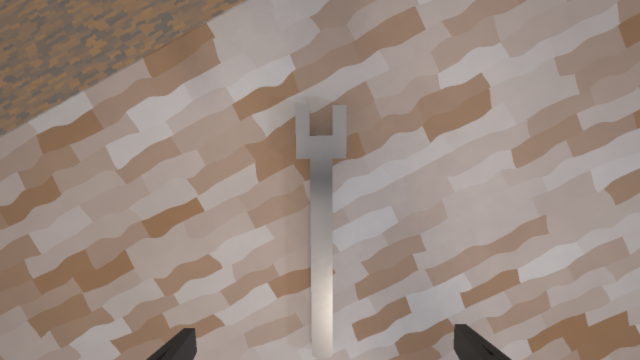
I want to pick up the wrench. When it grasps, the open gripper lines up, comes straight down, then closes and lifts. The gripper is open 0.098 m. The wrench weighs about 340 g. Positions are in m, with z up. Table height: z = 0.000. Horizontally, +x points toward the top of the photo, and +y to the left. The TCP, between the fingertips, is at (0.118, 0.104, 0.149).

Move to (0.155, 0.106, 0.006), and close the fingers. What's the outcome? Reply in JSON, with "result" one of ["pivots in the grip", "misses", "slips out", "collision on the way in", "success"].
{"result": "success"}

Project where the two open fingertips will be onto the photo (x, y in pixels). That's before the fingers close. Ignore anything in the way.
(257, 182) and (381, 180)
